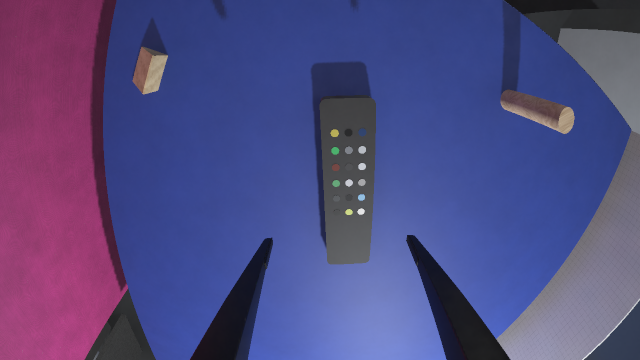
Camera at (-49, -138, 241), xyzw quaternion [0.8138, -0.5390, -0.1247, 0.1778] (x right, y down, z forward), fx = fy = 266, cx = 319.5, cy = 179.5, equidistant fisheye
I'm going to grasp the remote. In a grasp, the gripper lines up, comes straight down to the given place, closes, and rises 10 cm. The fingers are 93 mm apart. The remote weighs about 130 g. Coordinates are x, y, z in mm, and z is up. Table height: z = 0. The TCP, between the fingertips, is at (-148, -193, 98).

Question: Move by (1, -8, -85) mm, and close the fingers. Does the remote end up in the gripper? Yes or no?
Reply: Yes

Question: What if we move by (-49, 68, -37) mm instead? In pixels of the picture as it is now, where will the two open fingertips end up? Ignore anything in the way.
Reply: (194, 227) and (294, 229)

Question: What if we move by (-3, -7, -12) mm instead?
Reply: (283, 236) and (408, 233)

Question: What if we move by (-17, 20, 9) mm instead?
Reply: (236, 255) and (372, 256)

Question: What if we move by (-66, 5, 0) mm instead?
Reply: (245, 293) and (356, 294)

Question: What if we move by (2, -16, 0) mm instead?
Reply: (296, 246) and (425, 241)

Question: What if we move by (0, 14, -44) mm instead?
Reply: (265, 201) and (378, 200)

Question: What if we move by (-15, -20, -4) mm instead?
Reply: (292, 260) and (415, 256)

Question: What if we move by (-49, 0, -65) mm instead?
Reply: (268, 235) and (363, 234)
